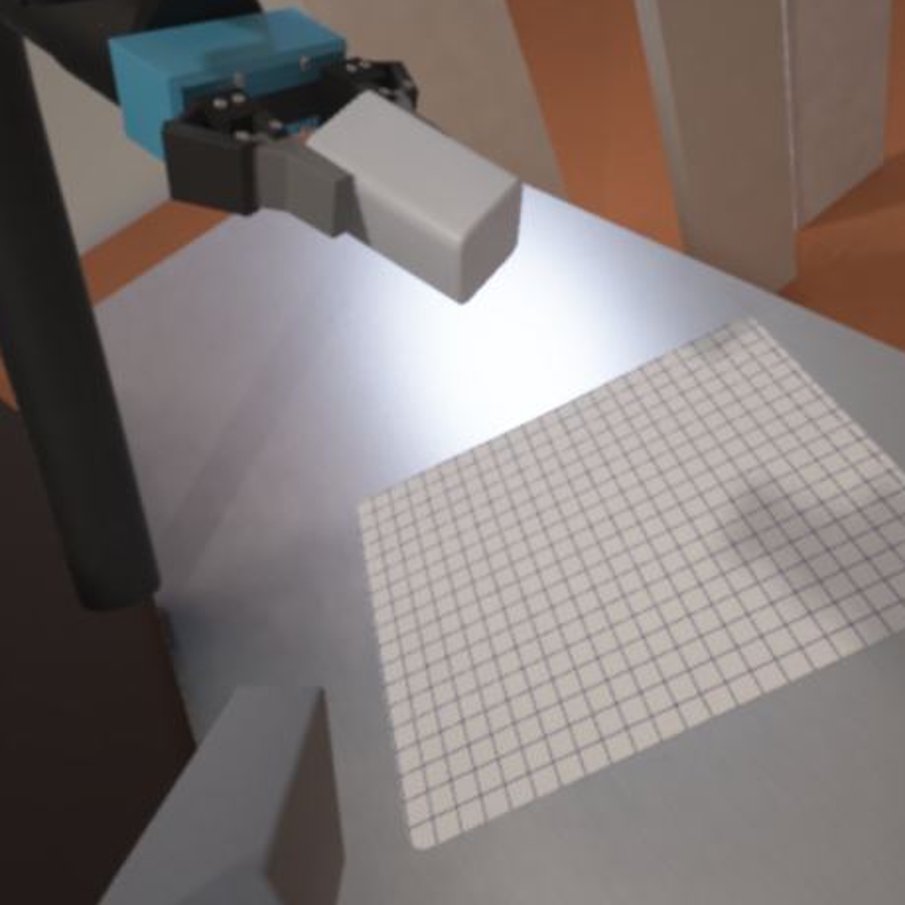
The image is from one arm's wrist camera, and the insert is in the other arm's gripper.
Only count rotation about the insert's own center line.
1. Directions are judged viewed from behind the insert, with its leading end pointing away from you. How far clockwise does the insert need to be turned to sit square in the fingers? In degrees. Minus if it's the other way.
-19
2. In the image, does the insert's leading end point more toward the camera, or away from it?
Toward
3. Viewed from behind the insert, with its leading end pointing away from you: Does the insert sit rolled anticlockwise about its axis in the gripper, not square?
No
